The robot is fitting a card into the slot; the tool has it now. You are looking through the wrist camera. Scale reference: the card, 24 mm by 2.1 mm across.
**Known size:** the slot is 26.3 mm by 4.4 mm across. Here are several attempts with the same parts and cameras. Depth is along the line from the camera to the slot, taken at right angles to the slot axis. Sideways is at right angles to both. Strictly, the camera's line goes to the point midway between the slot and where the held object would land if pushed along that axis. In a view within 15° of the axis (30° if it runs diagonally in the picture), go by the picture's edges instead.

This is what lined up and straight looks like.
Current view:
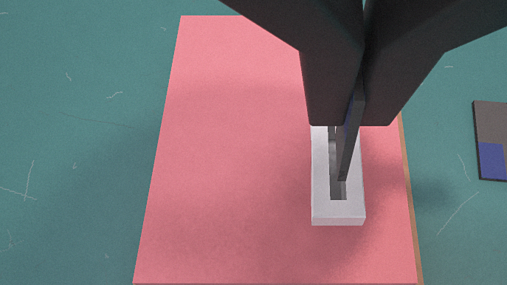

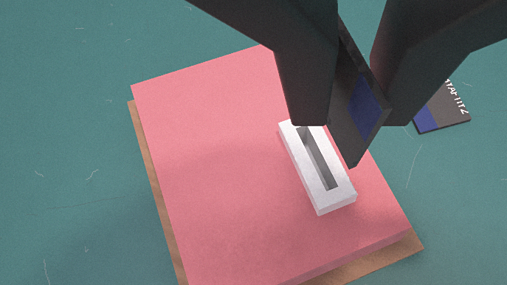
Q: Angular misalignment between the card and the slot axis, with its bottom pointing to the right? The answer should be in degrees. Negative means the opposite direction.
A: -4

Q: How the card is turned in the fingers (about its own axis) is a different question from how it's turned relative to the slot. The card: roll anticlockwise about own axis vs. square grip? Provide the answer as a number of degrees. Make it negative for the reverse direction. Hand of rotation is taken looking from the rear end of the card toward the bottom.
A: 25

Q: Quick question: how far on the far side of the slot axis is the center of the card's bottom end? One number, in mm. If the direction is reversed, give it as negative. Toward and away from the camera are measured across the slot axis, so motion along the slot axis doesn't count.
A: -8

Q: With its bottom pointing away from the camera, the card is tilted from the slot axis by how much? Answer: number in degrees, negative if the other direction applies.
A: 8

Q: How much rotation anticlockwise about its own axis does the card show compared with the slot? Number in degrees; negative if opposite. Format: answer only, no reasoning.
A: 2
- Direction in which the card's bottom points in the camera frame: [-0.06, 0.29, 0.95]

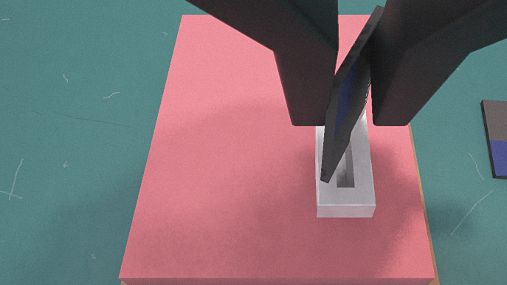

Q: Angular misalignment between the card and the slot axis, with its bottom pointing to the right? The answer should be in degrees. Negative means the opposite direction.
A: 0

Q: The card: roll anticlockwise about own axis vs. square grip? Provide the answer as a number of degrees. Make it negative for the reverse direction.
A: -26

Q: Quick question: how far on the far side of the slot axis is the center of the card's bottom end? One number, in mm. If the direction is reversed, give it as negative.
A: -2

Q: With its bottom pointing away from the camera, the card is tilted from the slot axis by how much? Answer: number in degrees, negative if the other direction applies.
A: 0

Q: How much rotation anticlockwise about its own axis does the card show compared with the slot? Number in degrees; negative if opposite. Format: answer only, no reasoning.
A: -26
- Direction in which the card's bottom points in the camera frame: [0.00, 0.51, 0.86]

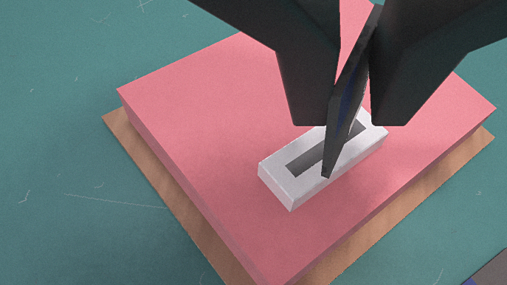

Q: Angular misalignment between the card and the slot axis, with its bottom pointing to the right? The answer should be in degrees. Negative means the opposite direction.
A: 6

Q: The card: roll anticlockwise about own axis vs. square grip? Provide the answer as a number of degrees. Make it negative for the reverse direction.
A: -24

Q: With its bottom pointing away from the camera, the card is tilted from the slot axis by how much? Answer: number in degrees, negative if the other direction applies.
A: 6

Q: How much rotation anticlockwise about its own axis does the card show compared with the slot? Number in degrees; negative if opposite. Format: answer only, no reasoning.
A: 26
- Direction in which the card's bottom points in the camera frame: [0.00, 0.43, 0.90]

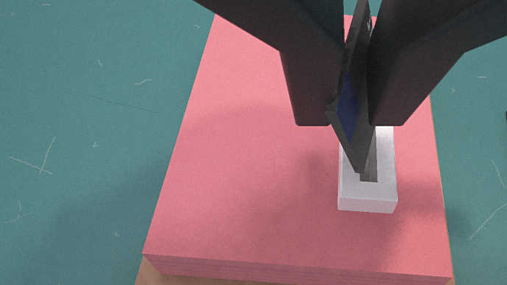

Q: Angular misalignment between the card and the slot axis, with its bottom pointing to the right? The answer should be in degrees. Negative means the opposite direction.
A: 13

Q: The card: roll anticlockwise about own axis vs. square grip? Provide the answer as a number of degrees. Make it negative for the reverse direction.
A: -17

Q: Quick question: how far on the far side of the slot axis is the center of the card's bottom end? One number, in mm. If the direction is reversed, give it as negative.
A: 0

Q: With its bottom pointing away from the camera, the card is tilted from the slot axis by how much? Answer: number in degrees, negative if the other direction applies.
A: 17

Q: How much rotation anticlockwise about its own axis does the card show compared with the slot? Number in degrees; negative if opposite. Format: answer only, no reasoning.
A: -14
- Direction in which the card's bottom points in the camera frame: [0.29, 0.32, 0.90]
